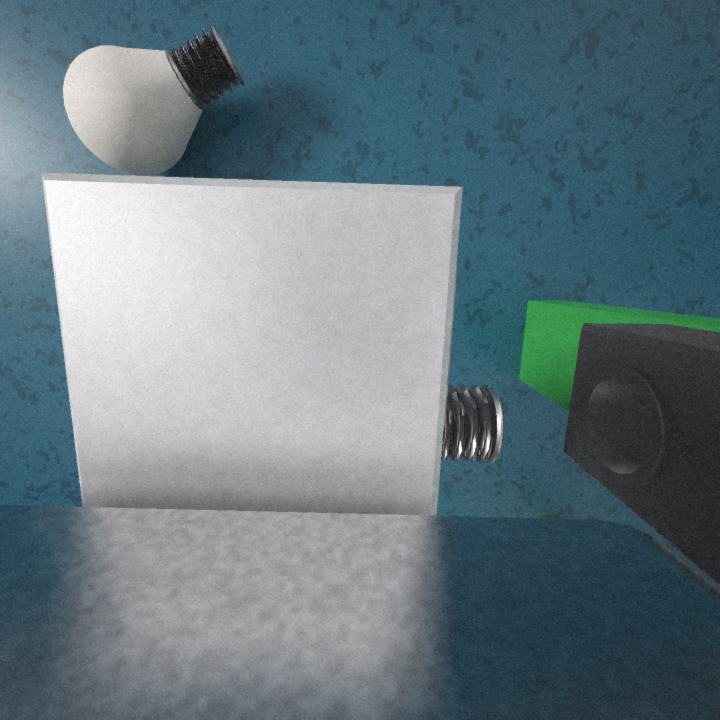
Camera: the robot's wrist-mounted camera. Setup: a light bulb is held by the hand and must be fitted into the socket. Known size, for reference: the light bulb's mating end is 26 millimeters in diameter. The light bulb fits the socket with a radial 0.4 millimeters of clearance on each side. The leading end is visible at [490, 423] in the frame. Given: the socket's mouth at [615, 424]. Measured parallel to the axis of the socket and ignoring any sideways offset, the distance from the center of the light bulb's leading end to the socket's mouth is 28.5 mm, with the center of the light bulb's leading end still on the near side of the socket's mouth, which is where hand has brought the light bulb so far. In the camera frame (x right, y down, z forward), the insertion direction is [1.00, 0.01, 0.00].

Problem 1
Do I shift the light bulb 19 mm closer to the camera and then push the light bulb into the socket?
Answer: Yes. It's already straight, so go ahead.
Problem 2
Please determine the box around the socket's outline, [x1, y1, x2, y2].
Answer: [586, 377, 652, 473]
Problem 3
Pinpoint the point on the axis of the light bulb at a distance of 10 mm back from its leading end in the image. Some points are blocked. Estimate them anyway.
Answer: [460, 423]
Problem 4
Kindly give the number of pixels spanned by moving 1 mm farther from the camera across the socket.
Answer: 2.4
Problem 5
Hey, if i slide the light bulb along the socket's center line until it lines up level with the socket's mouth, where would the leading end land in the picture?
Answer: [575, 424]
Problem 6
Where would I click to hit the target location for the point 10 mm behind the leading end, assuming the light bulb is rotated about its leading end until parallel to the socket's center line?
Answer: [459, 423]
